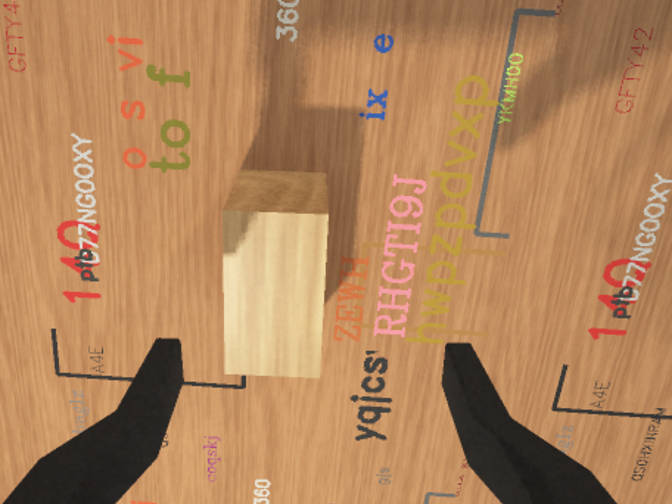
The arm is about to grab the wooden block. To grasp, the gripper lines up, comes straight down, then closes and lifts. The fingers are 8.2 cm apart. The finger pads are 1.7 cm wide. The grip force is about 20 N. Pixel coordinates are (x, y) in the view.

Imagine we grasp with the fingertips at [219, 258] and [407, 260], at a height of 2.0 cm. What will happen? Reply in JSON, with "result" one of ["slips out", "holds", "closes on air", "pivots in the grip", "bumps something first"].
{"result": "holds"}
